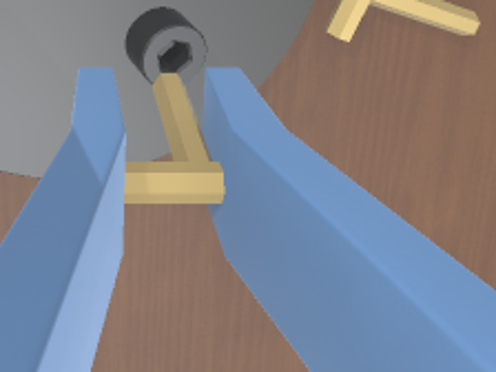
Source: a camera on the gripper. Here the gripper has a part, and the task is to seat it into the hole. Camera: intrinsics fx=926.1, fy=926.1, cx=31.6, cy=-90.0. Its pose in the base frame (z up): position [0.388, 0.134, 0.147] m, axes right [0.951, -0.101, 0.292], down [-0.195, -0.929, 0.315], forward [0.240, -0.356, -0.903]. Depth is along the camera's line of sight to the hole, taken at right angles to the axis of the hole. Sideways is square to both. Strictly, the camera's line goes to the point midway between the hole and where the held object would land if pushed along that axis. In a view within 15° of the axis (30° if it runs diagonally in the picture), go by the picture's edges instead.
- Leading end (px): (168, 85)
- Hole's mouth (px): (175, 57)
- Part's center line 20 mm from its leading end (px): (186, 142)
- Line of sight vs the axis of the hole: 38°
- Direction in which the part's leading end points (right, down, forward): [0.00, -0.25, 0.97]
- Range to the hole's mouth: 17.3 cm
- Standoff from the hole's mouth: 8.3 mm
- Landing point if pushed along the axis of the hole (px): (148, 62)
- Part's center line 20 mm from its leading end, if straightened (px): (223, 148)
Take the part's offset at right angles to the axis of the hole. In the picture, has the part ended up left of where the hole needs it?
Yes
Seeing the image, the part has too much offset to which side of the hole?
The left
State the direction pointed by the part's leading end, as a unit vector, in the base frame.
[0.28, -0.11, -0.95]
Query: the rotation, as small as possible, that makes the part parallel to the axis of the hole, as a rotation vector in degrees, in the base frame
[7, 16, 0]
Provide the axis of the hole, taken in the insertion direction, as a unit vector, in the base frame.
[0.00, 0.00, -1.00]
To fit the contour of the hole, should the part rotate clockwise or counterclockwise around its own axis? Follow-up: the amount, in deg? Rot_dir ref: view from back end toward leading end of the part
19° clockwise
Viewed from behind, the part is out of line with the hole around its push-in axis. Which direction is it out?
Counterclockwise
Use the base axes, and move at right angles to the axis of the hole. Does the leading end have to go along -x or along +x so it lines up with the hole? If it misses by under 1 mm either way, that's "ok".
+x
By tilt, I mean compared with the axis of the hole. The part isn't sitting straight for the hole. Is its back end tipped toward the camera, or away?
Toward
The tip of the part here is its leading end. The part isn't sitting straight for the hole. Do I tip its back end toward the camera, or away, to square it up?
Away
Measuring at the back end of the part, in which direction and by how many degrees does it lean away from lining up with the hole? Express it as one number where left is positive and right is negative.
+10°
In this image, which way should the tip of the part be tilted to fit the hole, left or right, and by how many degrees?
Left, 10 degrees
